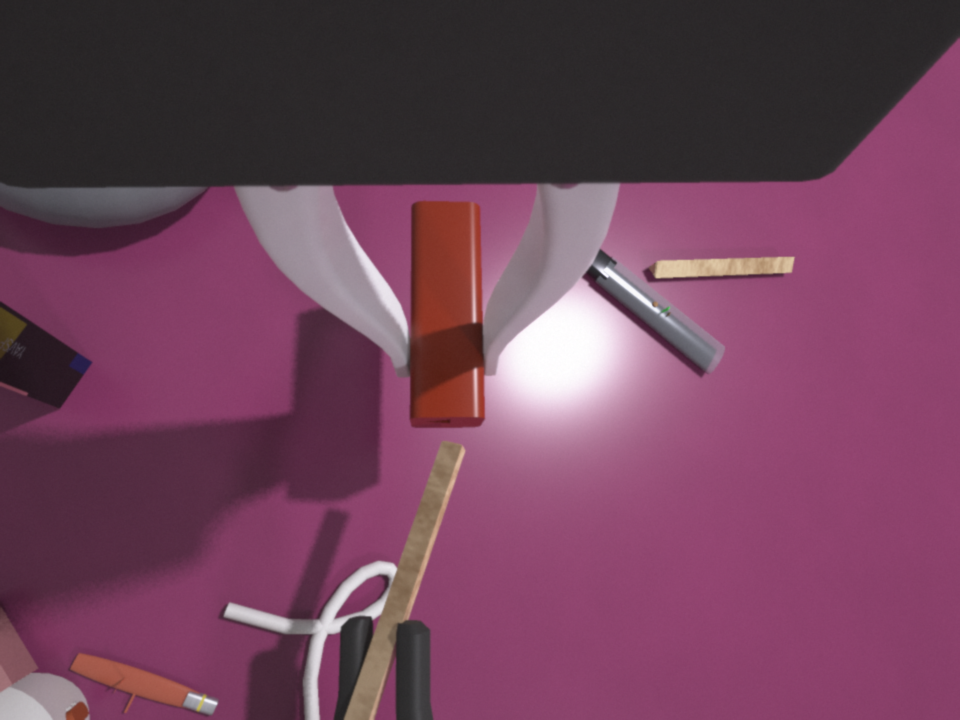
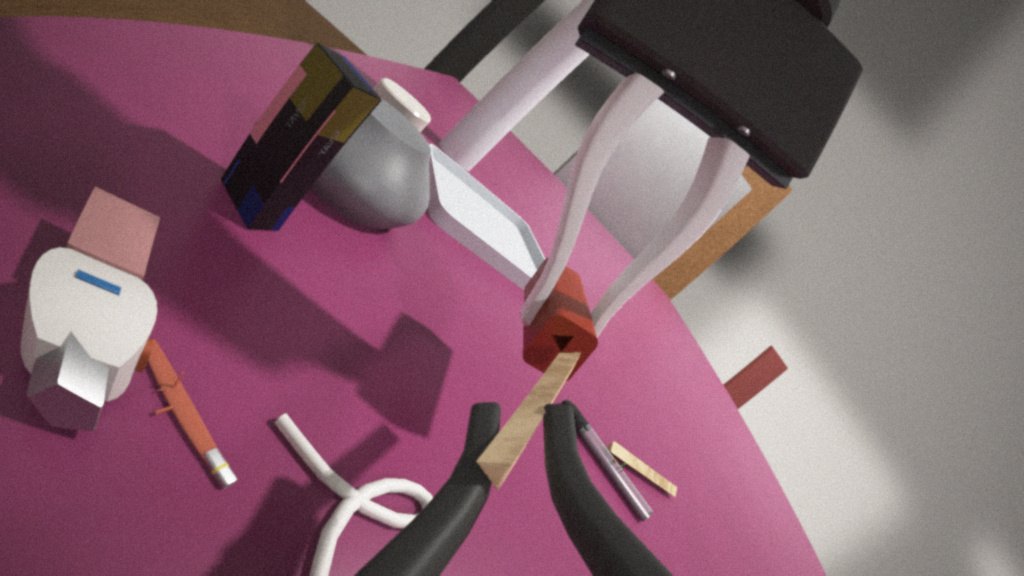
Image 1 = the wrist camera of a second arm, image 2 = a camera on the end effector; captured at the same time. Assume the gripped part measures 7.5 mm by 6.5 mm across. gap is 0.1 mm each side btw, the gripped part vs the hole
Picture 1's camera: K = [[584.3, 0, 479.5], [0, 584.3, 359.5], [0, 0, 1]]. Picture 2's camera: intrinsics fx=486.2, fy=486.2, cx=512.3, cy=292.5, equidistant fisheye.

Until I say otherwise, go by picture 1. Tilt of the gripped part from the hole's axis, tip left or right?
Right

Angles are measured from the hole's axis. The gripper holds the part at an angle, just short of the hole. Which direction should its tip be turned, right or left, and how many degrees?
Left, 20 degrees

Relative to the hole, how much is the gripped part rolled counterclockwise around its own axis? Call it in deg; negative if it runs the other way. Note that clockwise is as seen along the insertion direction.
11

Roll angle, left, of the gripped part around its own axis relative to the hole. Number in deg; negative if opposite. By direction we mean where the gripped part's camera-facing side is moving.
11

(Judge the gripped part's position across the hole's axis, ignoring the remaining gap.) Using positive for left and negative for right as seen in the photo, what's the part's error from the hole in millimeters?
-4.0 mm

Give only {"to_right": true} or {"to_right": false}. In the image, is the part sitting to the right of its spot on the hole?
{"to_right": true}

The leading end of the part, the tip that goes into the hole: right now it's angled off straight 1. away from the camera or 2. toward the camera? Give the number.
1

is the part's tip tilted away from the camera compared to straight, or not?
yes

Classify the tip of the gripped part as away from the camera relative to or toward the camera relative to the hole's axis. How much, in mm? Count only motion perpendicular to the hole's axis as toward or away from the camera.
Away, 1.3 mm
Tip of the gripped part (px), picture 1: (456, 444)
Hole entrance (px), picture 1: (442, 421)
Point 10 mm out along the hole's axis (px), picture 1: (442, 458)
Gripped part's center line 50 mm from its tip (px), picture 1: (392, 633)
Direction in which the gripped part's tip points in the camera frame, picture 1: [0.32, -0.91, 0.27]
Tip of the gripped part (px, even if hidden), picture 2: (570, 358)
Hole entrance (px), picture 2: (562, 341)
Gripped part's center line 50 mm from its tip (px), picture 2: (531, 419)
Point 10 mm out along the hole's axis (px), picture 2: (564, 355)
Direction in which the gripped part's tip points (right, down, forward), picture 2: [0.30, -0.17, 0.94]
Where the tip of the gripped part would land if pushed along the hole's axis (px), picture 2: (569, 349)
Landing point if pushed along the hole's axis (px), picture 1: (456, 421)

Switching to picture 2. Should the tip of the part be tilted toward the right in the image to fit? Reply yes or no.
no

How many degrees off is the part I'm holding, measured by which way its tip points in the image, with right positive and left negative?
14°
